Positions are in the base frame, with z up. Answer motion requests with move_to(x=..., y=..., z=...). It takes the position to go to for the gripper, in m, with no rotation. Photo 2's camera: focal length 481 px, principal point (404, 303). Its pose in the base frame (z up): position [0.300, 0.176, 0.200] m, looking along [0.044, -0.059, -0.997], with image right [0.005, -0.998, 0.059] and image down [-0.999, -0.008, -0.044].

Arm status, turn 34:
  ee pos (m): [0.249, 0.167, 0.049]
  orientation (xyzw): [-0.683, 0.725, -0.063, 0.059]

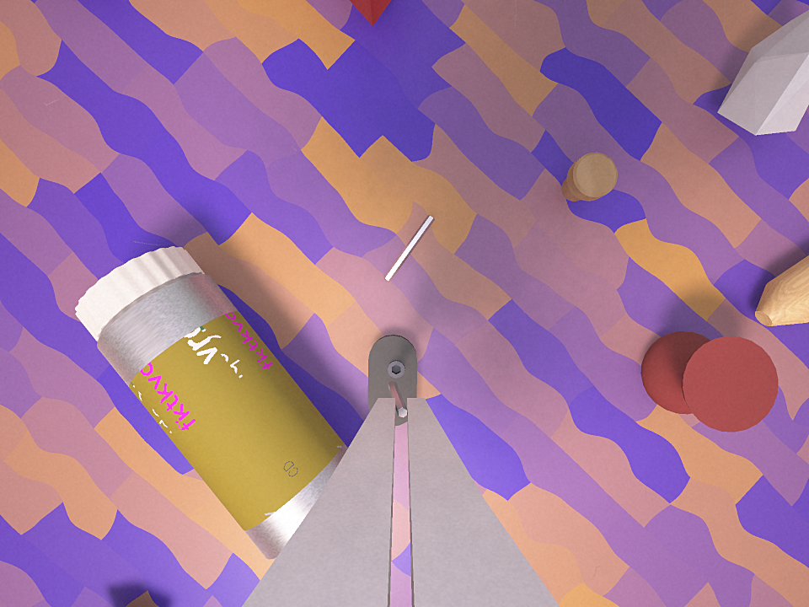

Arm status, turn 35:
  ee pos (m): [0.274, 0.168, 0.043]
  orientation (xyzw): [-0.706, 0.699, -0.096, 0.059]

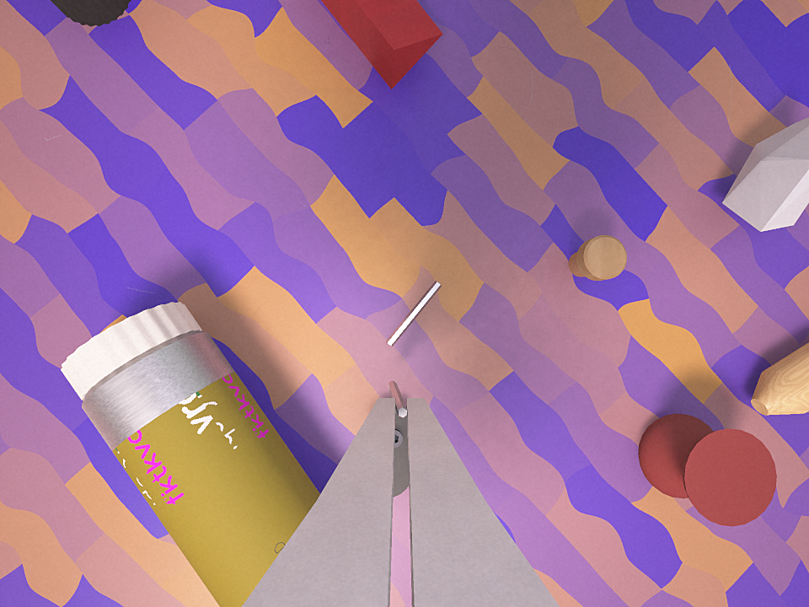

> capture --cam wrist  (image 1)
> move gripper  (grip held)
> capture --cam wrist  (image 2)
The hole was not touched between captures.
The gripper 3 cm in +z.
move_to(x=0.274, y=0.168, z=0.073)

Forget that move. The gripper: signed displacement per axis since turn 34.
[0.025, 0.001, -0.006]
